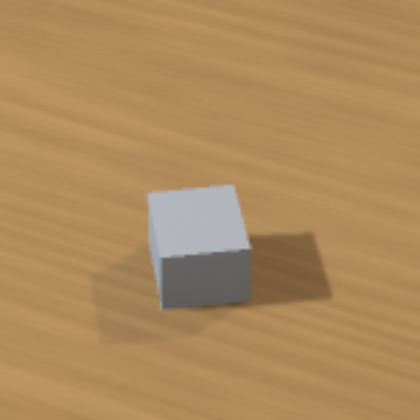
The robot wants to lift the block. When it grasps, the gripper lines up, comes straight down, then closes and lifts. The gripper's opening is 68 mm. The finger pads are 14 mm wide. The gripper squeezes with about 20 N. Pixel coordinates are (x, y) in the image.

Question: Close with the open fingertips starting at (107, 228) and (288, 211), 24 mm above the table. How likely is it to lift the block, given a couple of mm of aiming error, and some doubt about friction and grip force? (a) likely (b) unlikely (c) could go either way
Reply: c
